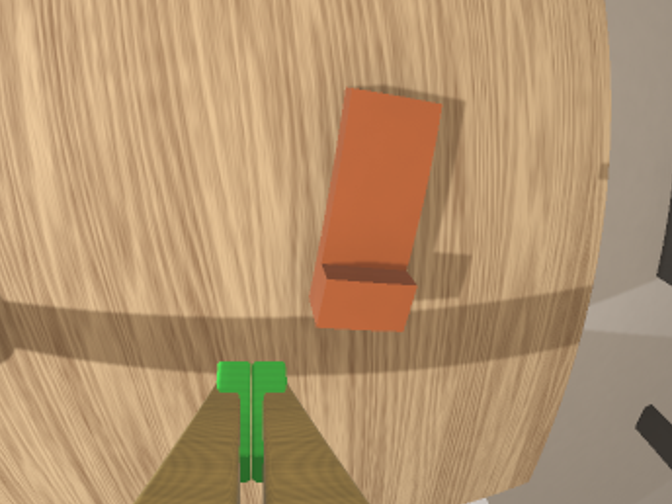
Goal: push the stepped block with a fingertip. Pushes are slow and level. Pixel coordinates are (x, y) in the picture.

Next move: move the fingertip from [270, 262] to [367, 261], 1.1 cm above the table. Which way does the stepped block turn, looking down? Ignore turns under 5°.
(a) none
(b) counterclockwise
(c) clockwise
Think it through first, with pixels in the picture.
In the picture, it goes mostly right.
The center of mass is at [371, 228].
The push's line passes below the center of mass.
Pushing right, below the center of mass, turns it counterclockwise.
Answer: b
